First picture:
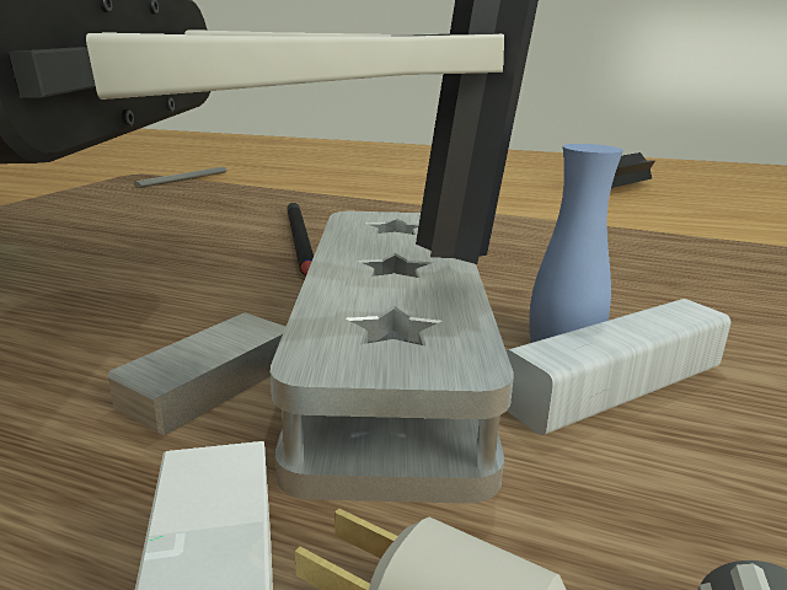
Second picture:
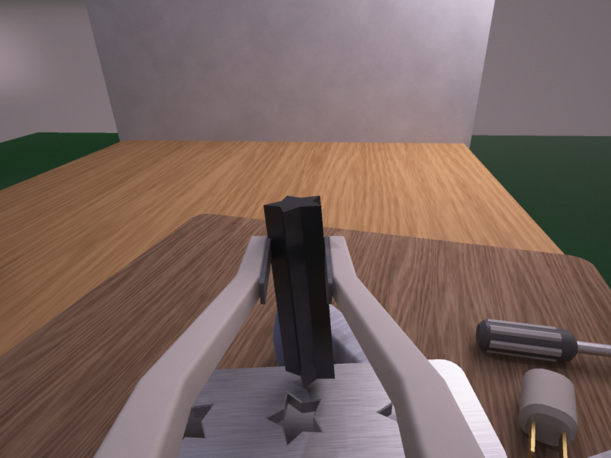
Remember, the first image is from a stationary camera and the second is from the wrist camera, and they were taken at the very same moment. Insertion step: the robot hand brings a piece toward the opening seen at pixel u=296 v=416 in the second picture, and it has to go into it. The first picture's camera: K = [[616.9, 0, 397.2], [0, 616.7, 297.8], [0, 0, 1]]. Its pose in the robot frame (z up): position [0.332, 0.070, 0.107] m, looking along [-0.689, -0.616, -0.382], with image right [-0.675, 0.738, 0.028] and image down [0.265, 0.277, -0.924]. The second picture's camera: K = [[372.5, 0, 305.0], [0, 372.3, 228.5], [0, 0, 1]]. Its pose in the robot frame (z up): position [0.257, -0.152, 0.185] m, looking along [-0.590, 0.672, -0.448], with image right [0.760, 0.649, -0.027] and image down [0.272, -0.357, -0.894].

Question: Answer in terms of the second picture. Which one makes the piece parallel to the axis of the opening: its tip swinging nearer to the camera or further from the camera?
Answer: Further
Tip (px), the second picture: (312, 369)
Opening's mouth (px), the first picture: (394, 265)
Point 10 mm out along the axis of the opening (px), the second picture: (295, 401)
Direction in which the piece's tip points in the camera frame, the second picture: [0.09, 0.94, 0.34]
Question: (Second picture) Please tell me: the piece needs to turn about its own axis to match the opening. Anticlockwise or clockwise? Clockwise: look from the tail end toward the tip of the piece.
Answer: Anticlockwise
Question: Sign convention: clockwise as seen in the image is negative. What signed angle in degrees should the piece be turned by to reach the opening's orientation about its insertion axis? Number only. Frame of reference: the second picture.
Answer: 2
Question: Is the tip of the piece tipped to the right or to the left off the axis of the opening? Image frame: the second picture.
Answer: Right
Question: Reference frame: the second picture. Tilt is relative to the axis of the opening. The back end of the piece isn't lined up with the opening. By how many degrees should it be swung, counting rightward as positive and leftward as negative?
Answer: +3°
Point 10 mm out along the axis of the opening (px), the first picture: (395, 239)
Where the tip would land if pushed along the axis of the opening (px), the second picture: (312, 380)
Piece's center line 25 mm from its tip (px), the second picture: (307, 326)
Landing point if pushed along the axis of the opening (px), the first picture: (450, 275)
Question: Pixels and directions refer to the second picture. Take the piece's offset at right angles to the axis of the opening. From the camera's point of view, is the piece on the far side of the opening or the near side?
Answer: The far side
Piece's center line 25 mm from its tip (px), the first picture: (465, 179)
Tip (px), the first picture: (451, 252)
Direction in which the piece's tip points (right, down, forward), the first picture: [-0.15, 0.93, 0.32]
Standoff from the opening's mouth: 8.2 mm
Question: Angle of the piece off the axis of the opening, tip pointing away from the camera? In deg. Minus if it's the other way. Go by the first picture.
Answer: -4
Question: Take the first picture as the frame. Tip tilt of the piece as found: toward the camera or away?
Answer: As found, the tip is tilted 4° toward the camera.
